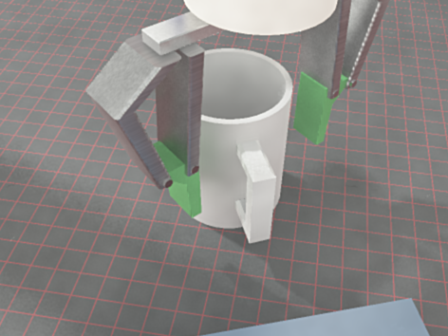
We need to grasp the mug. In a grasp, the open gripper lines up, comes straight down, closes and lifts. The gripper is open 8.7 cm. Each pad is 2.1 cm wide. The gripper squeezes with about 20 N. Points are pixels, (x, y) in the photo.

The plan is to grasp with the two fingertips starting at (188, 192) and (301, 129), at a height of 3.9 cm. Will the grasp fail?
No.
